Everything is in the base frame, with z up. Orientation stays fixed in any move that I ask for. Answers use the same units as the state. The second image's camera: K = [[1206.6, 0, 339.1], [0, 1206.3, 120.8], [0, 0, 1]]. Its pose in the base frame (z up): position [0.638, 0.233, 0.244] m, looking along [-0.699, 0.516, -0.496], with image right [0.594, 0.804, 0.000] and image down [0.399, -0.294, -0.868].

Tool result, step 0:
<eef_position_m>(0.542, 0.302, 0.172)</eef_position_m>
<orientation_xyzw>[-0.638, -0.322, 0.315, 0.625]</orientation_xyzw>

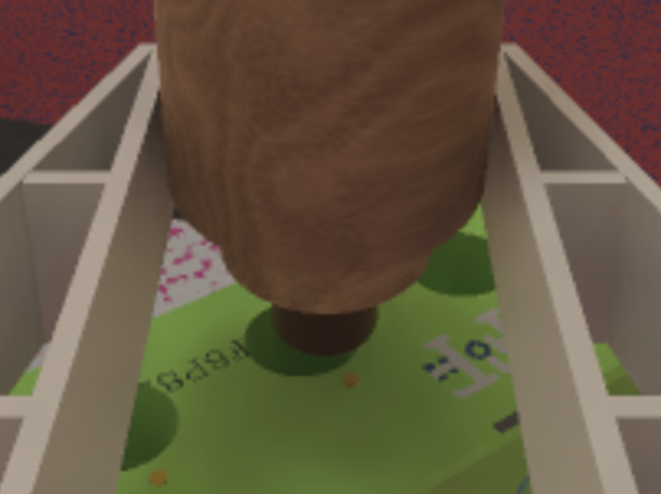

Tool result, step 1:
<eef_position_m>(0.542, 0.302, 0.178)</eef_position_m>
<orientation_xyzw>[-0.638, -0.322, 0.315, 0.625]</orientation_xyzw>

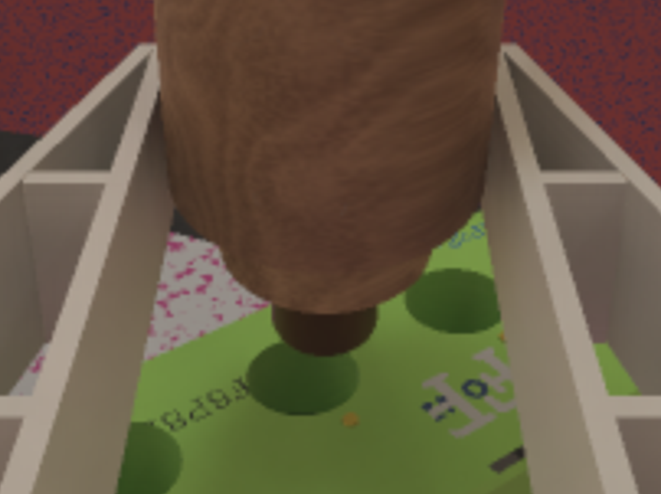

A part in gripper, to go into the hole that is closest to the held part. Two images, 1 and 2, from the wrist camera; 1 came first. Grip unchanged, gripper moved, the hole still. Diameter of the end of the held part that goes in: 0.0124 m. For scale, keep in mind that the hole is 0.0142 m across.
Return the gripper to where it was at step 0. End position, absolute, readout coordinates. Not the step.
(0.542, 0.302, 0.172)
